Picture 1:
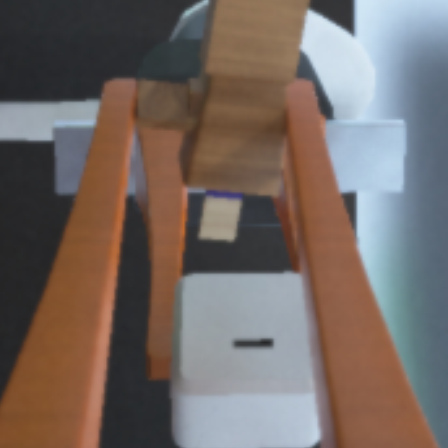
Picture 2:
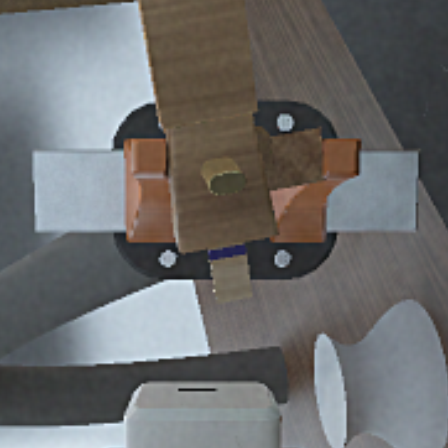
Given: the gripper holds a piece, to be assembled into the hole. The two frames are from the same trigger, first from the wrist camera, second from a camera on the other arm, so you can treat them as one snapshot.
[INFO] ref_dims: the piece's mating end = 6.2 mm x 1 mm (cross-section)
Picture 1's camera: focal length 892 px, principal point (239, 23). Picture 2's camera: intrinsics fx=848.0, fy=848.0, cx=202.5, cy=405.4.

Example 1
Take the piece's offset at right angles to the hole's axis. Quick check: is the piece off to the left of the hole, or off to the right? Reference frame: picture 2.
It's off to the right.

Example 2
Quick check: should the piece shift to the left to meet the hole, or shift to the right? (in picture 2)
It should shift to the left.

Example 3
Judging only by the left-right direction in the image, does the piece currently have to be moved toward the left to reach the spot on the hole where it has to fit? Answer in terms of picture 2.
Yes

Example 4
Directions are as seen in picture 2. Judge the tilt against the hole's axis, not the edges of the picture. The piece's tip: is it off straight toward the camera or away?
Away, by 16°.

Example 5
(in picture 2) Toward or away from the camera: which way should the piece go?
Away from the camera

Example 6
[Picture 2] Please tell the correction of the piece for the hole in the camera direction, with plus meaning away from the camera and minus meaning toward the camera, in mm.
+7.8 mm

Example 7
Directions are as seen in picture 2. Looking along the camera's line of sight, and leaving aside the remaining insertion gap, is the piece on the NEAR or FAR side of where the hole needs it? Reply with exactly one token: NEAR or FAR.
NEAR

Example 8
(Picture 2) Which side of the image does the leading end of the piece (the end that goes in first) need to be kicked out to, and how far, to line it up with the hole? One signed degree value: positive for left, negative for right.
9°
